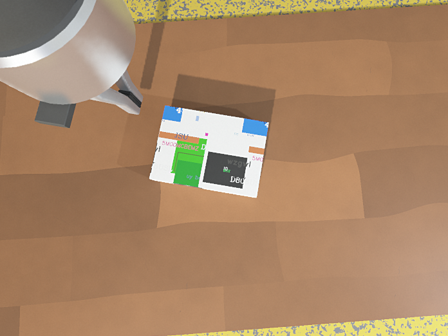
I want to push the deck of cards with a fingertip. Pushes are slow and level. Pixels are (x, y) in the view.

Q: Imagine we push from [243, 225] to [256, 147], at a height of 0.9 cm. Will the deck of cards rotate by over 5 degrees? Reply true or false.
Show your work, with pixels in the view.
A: In the view, it goes mostly up.
The center of mass is at [210, 152].
The push's line passes right of the center of mass.
Pushing up, right of the center of mass, turns it counterclockwise.
Answer: true
